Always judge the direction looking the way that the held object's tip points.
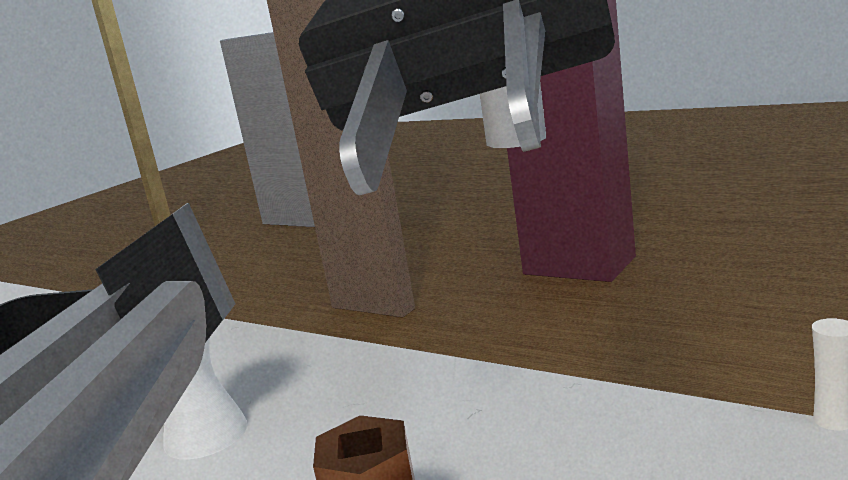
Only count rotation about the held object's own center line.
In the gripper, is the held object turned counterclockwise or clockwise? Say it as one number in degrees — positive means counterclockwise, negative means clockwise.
20
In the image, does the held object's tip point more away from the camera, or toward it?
away
